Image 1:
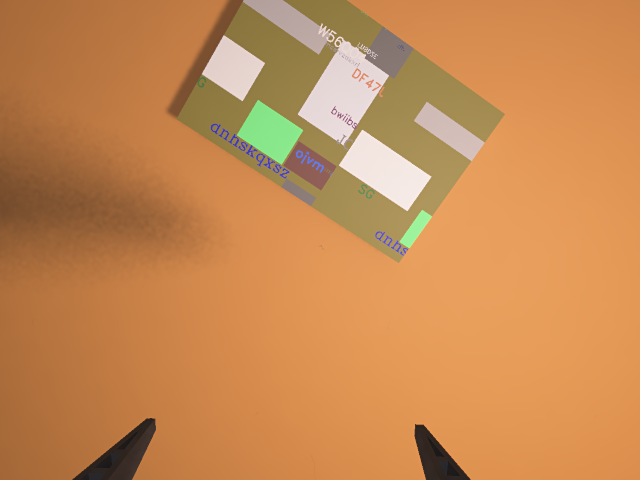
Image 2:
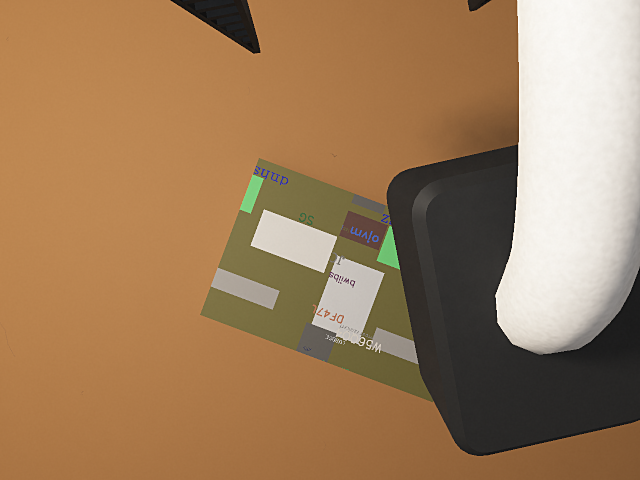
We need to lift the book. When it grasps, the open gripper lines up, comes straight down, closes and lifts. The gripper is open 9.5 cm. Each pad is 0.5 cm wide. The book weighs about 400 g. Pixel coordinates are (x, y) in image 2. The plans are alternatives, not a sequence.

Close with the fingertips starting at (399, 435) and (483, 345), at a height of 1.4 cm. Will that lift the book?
No.

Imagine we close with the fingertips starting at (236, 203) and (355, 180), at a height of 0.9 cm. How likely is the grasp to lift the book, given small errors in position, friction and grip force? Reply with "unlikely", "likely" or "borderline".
unlikely
